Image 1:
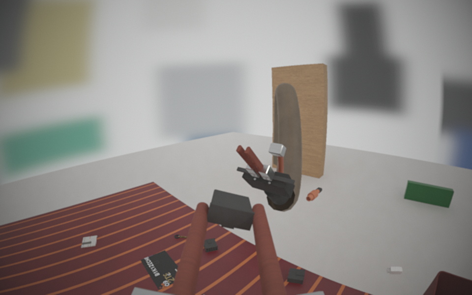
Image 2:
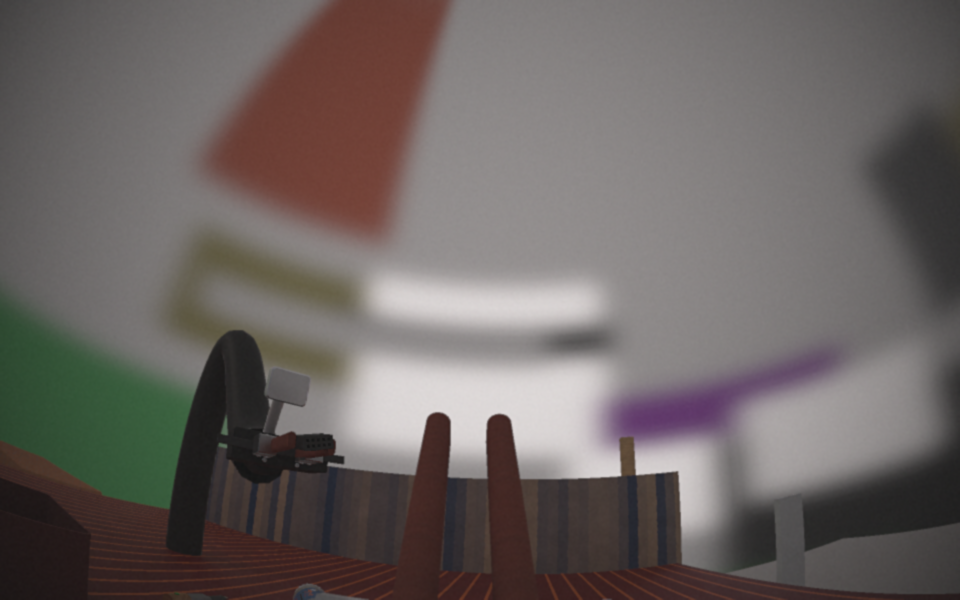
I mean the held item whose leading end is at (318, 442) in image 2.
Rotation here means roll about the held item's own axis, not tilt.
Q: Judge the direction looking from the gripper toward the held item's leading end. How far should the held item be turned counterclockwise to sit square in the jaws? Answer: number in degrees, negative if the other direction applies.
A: 13.1
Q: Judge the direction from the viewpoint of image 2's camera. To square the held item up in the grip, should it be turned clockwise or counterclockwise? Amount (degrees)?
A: clockwise, 13.1°
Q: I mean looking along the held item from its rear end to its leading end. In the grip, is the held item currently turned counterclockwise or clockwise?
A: clockwise
